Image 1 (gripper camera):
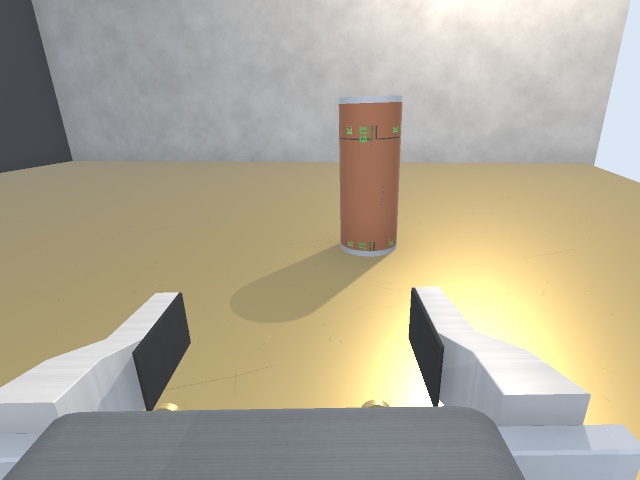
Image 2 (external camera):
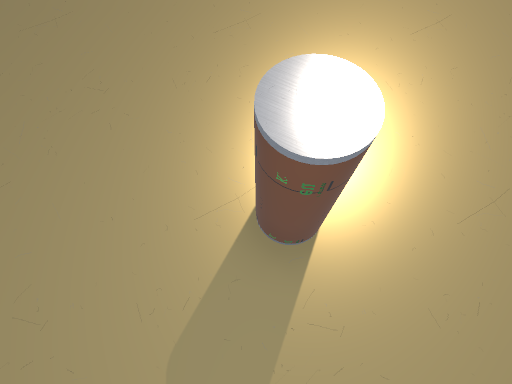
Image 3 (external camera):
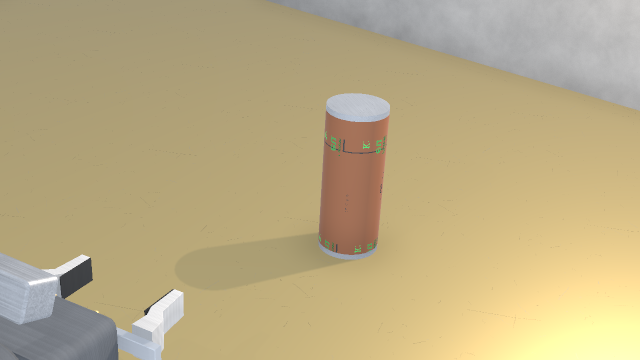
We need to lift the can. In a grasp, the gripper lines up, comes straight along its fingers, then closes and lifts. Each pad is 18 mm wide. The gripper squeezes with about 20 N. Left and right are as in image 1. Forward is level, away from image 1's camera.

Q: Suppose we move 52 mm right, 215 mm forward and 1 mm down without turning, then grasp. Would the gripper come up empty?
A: Yes.

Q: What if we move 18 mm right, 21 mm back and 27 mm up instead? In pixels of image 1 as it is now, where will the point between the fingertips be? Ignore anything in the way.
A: (363, 260)

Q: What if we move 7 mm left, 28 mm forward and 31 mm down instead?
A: (289, 346)
